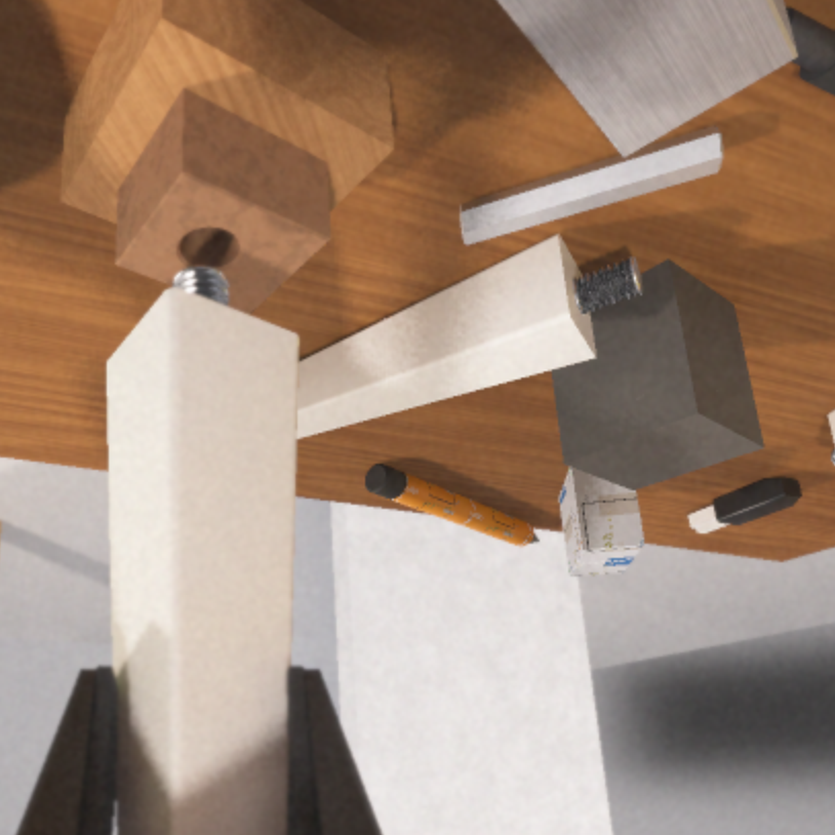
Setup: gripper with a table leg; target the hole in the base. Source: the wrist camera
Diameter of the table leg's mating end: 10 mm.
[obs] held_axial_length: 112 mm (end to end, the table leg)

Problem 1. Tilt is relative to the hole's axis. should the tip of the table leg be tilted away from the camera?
no
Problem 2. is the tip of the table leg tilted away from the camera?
yes
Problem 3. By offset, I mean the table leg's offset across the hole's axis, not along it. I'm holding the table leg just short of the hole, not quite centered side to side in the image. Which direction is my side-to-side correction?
Rightward.
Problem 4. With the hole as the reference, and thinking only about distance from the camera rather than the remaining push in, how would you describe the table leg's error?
Closer to the camera than the target
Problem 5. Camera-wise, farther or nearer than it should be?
Nearer
